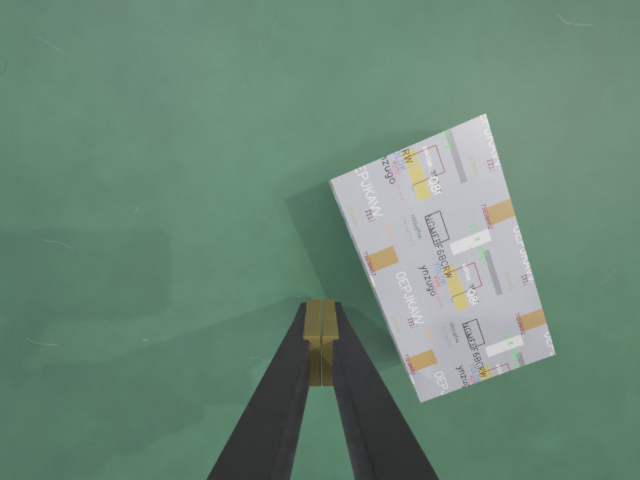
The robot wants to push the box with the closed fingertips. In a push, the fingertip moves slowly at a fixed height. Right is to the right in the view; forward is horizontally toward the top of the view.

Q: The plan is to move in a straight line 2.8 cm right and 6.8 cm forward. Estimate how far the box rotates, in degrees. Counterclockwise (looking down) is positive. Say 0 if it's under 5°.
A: -28
